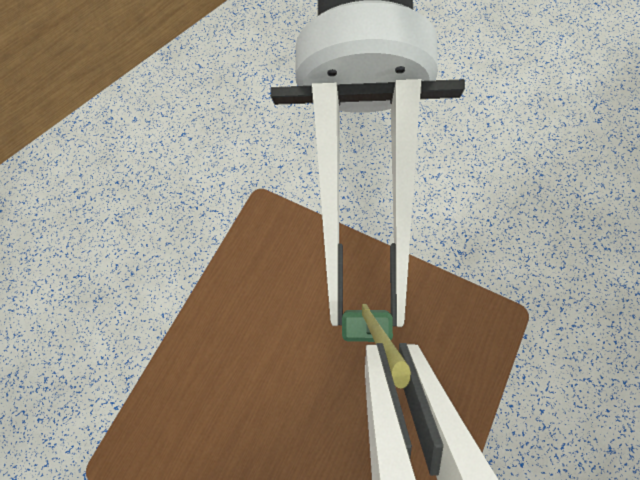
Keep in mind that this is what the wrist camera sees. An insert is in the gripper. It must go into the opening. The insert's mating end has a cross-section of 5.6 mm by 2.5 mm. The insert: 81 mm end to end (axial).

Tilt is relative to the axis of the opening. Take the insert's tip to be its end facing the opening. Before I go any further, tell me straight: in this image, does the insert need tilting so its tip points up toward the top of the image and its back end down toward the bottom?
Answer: No

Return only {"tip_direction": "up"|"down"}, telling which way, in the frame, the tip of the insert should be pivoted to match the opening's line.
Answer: {"tip_direction": "down"}

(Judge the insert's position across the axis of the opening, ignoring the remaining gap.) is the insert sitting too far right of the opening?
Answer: no

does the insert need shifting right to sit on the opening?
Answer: yes

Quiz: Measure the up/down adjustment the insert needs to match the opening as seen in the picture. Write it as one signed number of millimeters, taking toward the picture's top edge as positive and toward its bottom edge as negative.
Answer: -9.2 mm

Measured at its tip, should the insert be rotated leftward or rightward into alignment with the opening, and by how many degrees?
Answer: Rightward, 7.1°

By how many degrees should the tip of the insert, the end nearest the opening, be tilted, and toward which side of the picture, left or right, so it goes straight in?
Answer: 7.1° to the right
